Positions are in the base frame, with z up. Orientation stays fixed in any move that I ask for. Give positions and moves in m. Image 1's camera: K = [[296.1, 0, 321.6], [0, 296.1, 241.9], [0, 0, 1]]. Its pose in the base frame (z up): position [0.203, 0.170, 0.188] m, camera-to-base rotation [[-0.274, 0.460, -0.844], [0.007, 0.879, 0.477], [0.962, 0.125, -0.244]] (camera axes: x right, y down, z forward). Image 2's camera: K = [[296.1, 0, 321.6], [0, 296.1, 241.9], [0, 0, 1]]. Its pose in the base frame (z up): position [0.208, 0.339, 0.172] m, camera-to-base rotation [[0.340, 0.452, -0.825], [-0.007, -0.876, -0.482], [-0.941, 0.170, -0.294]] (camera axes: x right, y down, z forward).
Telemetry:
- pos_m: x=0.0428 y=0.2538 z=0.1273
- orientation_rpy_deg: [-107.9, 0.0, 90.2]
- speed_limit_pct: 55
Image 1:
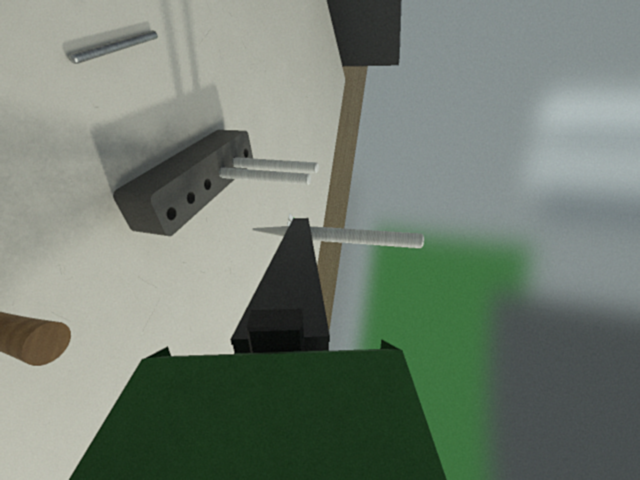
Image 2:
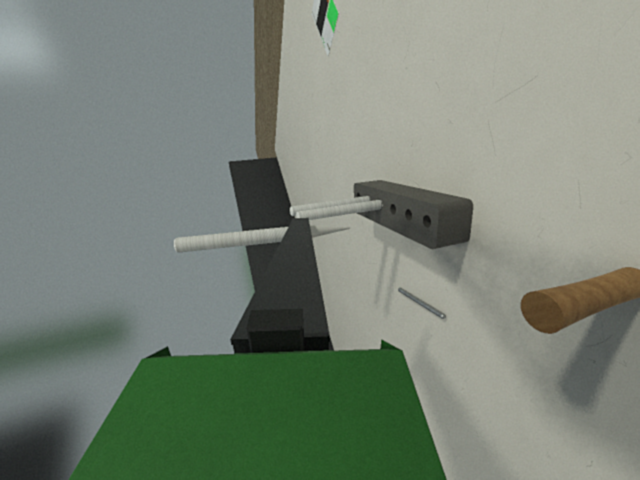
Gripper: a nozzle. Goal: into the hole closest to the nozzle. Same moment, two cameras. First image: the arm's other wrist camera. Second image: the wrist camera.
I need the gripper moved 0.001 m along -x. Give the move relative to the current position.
x=-0.0010 y=0.0000 z=0.0000
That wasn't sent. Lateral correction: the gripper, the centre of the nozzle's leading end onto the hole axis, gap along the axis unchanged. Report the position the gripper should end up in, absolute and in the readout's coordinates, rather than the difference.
x=0.0441 y=0.2490 z=0.1273
